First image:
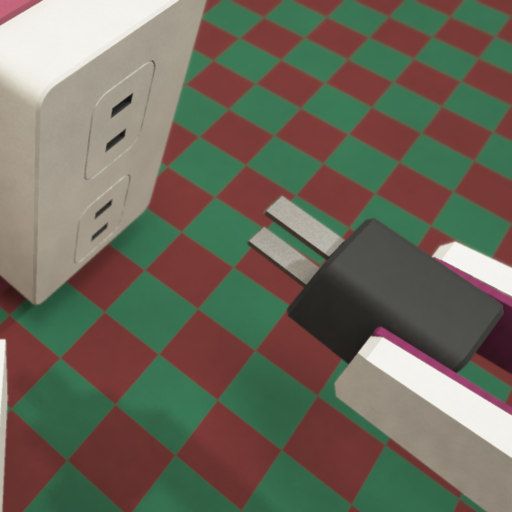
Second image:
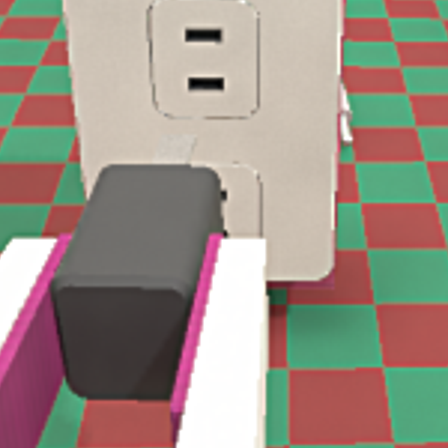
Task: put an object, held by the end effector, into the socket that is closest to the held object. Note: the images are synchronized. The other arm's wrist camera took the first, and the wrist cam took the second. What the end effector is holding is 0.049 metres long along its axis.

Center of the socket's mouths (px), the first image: [118, 123]
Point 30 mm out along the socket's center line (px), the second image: [191, 125]
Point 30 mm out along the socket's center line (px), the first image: [209, 184]
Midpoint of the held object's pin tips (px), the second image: [181, 165]
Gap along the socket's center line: 46 mm
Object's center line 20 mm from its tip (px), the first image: [334, 272]
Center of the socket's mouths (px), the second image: [204, 60]
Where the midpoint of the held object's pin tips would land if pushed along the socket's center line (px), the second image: [204, 59]
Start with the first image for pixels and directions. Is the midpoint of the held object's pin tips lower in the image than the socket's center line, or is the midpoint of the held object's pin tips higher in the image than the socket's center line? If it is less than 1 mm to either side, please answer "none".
none
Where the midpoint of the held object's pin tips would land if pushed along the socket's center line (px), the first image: [118, 123]
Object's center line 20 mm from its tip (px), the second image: [162, 228]
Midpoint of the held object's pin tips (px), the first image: [262, 220]
